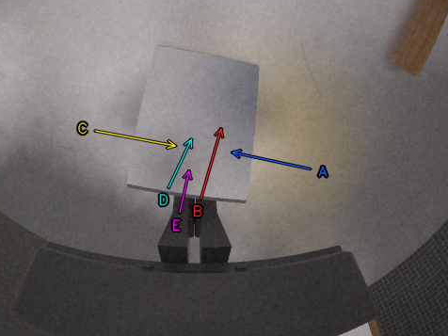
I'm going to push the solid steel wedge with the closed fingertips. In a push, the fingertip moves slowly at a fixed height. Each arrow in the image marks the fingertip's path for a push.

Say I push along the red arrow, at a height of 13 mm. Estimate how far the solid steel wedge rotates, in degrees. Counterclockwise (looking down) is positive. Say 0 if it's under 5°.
28
